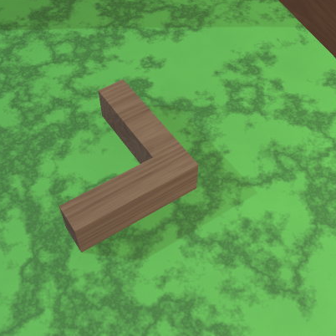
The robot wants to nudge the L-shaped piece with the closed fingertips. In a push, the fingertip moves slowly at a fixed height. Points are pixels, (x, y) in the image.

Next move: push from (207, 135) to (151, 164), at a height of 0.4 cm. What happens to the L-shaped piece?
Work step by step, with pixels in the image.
In the image, it goes mostly left.
The center of mass is at (134, 164). Projected to the push's height, it's at (135, 172).
The push's line passes through the center of mass.
Pushing left, through the center of mass, slides it with almost no turn.
Answer: It slides along with almost no turn.
